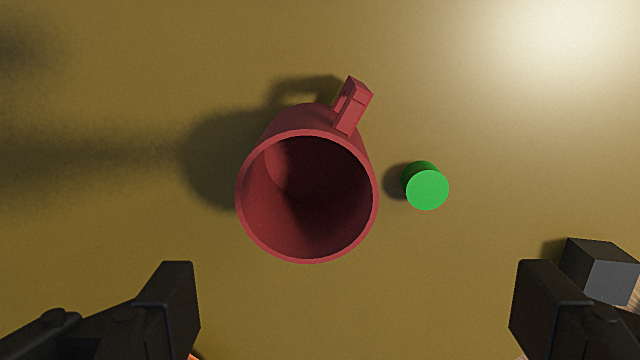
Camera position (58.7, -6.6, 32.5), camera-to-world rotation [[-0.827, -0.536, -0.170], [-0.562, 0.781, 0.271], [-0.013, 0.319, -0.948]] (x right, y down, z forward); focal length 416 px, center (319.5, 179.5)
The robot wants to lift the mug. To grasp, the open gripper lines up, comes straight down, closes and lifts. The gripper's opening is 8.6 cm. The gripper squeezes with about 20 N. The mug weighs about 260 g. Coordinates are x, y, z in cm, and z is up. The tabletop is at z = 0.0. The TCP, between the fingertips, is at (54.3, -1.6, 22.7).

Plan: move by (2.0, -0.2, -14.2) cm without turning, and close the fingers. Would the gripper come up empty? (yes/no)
no

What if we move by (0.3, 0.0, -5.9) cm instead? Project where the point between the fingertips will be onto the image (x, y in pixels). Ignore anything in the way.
(339, 207)

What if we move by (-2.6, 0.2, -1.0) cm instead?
(416, 322)

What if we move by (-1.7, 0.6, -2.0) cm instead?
(380, 298)

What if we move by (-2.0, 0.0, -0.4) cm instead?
(407, 320)

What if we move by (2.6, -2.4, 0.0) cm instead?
(325, 177)

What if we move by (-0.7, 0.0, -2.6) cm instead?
(365, 260)
